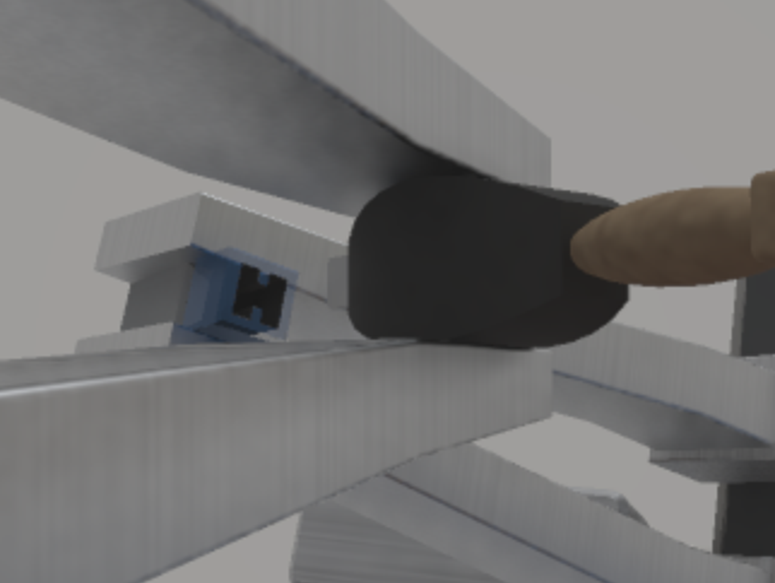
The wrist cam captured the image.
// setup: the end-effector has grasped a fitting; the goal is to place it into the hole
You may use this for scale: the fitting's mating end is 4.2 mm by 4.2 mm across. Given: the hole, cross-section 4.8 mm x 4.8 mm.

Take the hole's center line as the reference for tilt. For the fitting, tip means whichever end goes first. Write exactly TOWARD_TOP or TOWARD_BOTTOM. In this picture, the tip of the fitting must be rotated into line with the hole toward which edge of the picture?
TOWARD_BOTTOM

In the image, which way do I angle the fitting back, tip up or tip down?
Tip down

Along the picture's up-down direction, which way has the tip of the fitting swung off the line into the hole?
Upward

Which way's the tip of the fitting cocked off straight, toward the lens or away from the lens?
Away

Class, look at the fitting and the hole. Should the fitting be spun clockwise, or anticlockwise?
clockwise

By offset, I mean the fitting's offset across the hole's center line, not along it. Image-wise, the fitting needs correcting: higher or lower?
Higher

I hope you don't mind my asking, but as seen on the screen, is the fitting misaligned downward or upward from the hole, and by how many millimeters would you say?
Downward, 1 mm

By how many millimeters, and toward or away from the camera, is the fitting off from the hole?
1 mm away from the camera.

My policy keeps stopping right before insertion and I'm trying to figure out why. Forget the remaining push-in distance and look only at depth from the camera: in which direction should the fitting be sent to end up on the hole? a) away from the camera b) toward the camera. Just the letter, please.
b
